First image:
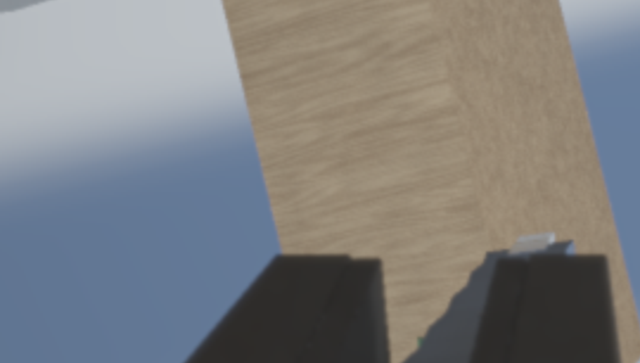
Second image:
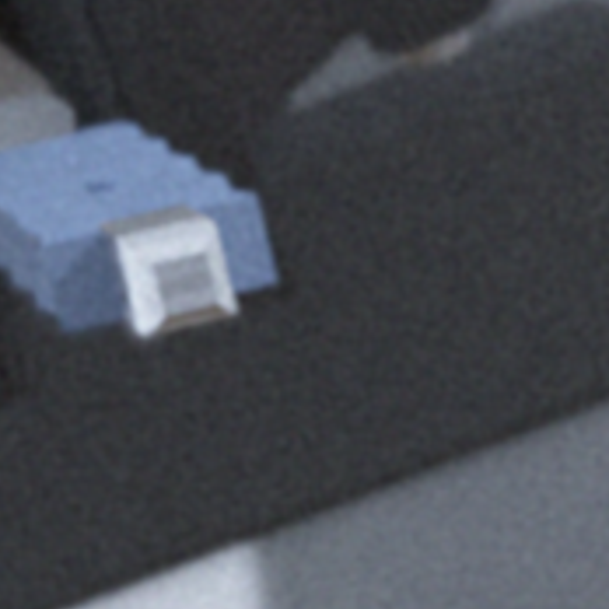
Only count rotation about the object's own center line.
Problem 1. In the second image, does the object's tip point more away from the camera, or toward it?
toward
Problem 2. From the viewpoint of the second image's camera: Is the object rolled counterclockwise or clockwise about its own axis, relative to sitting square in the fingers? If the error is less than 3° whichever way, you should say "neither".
clockwise
